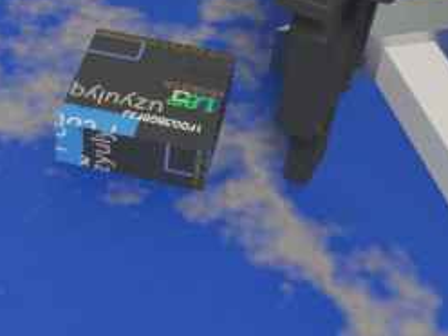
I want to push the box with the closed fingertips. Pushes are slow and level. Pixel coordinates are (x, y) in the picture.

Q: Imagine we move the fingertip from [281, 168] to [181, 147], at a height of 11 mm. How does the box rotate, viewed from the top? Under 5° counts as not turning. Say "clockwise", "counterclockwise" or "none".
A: clockwise
